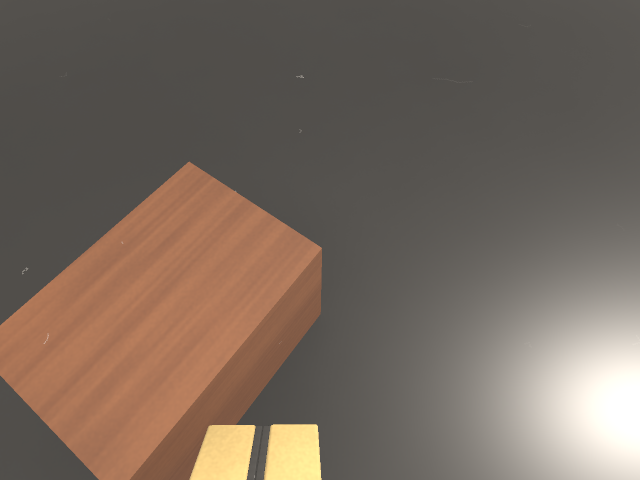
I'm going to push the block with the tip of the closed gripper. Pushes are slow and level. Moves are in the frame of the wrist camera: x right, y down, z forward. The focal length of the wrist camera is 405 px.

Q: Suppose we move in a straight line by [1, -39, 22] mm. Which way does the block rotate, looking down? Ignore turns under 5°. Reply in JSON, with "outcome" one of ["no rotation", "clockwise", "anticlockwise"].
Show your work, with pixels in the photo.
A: The push goes from [265, 456] to [279, 262].
In the photo, it goes mostly up.
The center of mass is at [189, 326]. Projected to the push's height, it's at [181, 319].
The push's line passes right of the center of mass.
Pushing up, right of the center of mass, turns it counterclockwise.
Answer: {"outcome": "anticlockwise"}
